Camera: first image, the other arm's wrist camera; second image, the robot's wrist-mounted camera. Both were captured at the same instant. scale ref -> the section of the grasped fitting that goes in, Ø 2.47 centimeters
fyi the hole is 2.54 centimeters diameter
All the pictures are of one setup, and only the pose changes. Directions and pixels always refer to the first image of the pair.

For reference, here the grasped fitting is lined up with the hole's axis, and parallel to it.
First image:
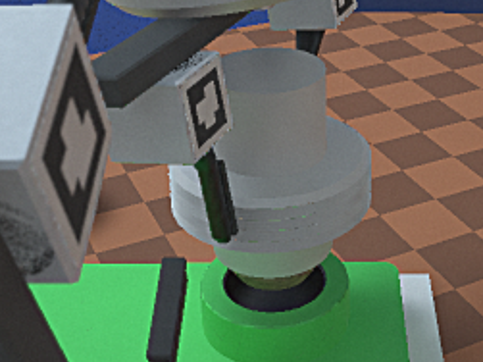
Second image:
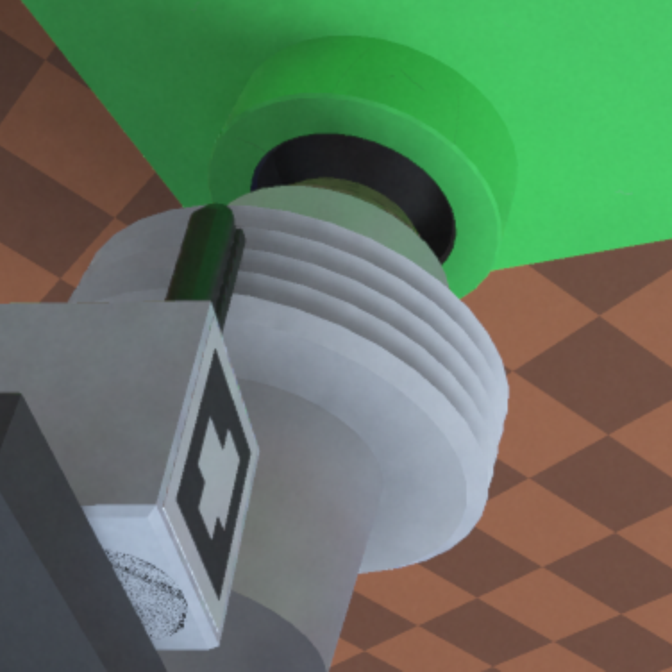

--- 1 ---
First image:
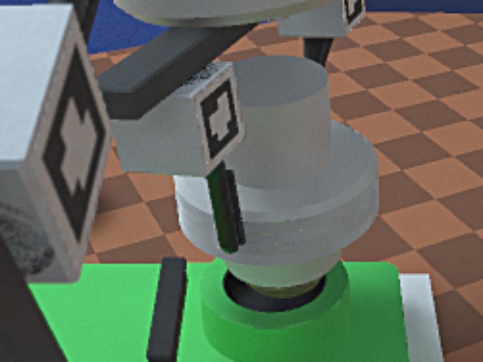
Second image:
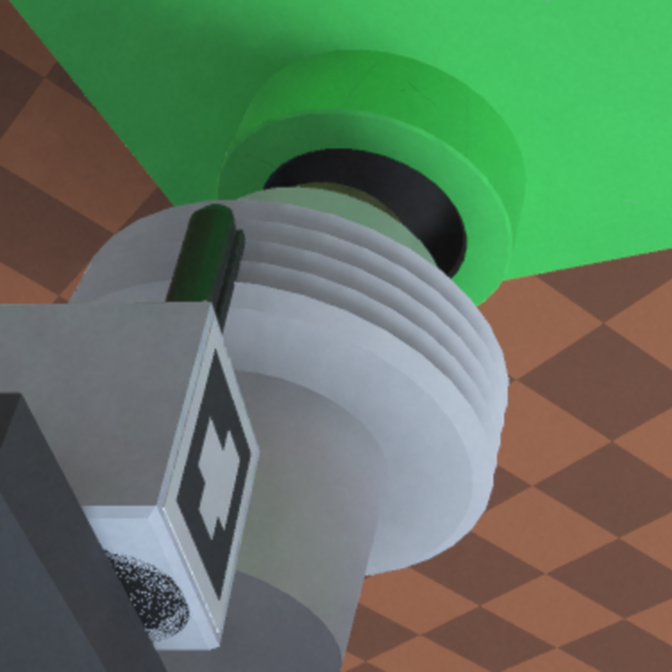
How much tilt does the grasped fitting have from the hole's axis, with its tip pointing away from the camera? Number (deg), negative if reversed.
2
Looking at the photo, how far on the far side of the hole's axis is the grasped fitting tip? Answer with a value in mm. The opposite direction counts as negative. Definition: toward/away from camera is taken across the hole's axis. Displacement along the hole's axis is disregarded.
-1.1
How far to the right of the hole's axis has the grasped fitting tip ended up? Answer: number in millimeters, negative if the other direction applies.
2.6
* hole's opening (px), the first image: [274, 279]
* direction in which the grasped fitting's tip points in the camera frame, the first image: [0.05, 0.92, 0.39]

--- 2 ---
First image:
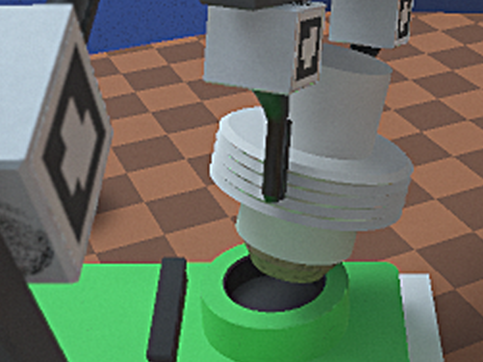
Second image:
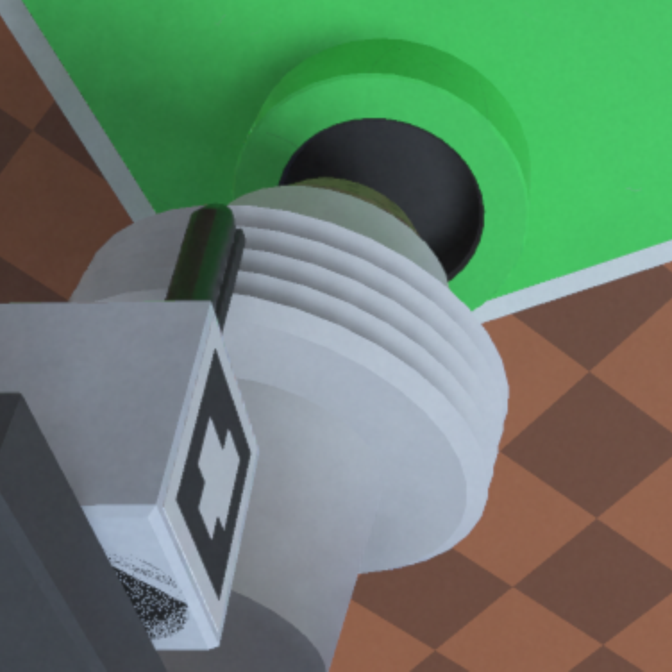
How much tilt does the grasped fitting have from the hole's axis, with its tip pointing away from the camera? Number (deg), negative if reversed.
-10
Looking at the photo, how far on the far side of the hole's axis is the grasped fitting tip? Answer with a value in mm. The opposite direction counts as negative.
-1.5
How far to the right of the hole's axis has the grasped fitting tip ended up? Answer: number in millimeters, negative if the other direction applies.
3.4
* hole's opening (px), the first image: [274, 279]
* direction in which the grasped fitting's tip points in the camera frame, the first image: [-0.23, 0.96, 0.18]

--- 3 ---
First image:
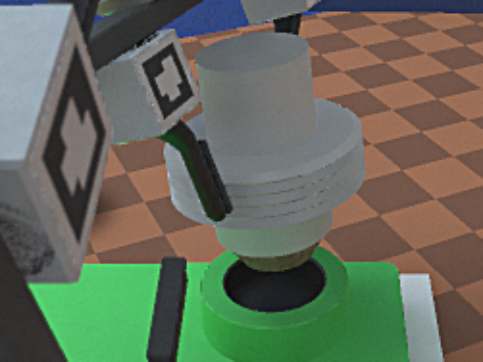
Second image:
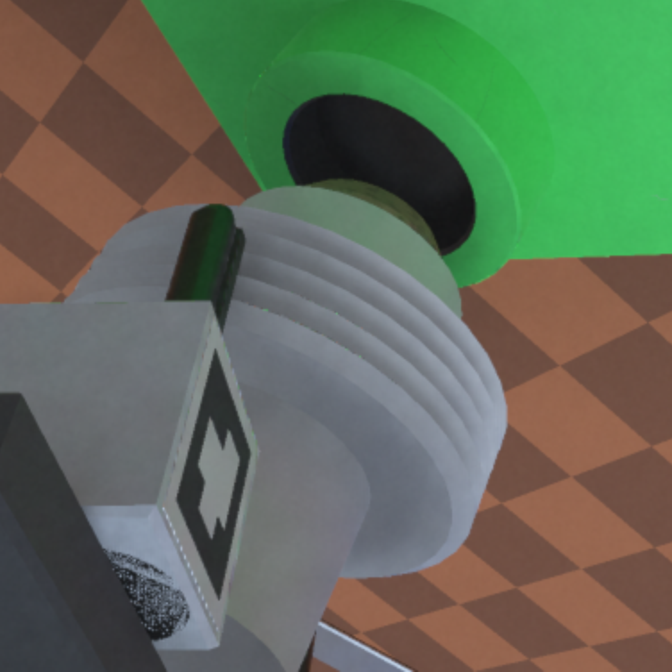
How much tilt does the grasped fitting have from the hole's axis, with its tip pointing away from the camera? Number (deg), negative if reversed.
-3
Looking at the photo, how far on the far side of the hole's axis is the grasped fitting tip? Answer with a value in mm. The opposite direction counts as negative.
3.9
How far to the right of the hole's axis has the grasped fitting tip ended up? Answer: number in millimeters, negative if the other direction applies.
1.1
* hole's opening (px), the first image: [274, 279]
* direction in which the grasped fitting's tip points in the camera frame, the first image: [0.10, 0.94, 0.31]
